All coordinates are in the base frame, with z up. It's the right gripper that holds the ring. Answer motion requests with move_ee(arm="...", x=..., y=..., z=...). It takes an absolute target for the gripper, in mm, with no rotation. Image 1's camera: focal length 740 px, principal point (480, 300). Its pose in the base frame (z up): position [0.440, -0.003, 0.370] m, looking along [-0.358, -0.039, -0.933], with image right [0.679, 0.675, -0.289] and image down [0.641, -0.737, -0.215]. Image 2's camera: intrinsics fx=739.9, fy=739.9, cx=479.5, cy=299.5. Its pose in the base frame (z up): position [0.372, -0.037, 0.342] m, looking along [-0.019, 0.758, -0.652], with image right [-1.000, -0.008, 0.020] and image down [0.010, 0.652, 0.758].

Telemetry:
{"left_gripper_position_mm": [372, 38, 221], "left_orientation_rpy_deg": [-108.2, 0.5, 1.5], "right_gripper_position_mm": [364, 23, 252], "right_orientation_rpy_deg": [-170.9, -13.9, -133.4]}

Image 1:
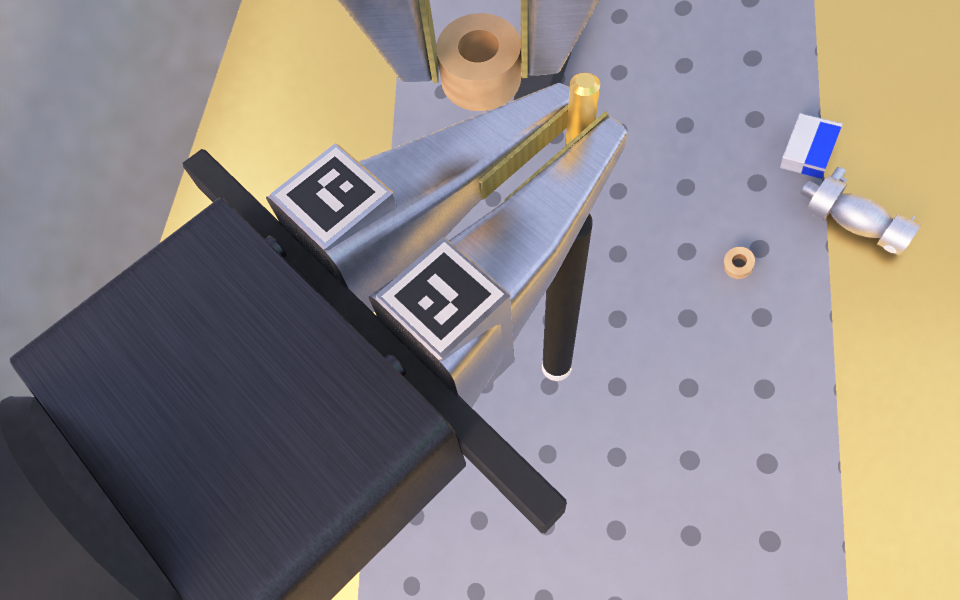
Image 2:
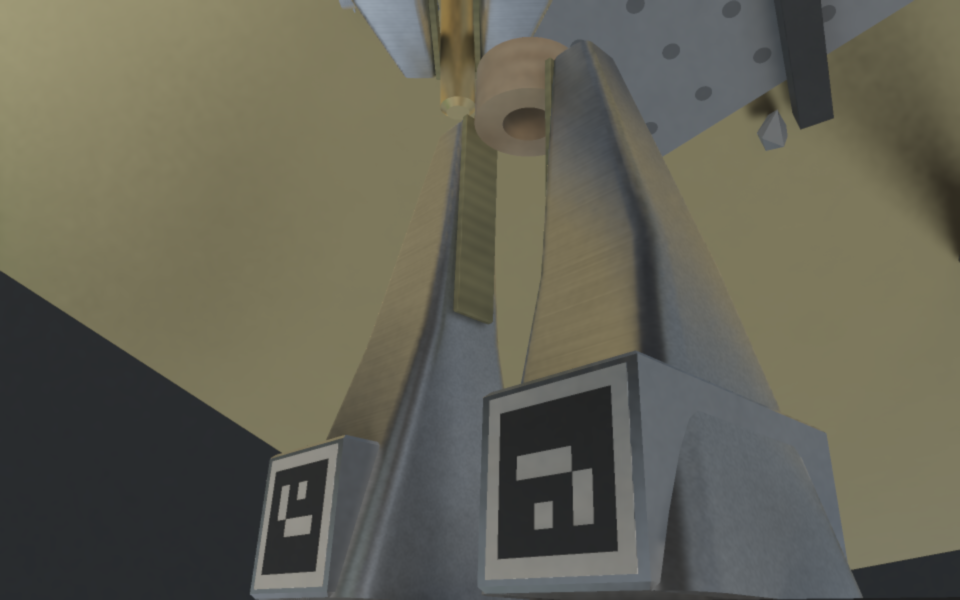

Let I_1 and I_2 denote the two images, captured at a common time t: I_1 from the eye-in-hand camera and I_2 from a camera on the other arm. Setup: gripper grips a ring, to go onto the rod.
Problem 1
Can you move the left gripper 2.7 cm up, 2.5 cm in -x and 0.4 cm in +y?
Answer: move_ee(arm="left", x=347, y=42, z=248)
